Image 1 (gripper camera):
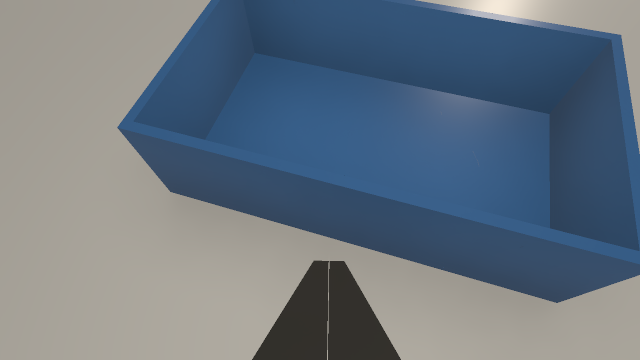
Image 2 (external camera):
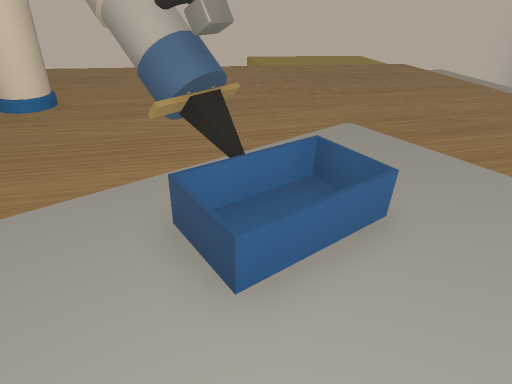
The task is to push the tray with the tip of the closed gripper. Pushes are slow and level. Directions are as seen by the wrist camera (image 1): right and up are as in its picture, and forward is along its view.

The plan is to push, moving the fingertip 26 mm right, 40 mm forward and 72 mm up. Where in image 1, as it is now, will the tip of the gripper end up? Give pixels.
(385, 84)

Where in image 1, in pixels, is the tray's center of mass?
(376, 129)

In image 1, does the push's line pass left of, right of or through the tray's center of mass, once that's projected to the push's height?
Through it

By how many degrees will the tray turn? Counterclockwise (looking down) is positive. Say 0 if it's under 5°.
0

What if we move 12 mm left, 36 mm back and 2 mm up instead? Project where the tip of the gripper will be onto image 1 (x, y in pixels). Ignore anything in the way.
(279, 298)

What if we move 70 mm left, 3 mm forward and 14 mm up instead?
(124, 226)

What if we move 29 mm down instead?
(328, 356)

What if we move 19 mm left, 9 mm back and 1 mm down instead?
(268, 280)
